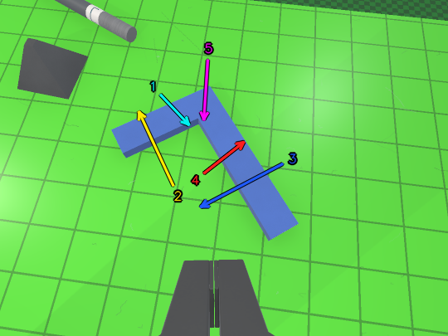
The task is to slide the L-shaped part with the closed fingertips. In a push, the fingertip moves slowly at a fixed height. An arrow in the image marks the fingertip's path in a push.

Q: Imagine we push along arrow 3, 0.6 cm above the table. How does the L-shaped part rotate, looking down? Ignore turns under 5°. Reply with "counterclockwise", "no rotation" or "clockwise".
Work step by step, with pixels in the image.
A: The push goes from (282, 164) to (201, 206).
In the image, it goes mostly left.
The center of mass is at (209, 147).
The push's line passes below the center of mass.
Pushing left, below the center of mass, turns it clockwise.
Answer: clockwise
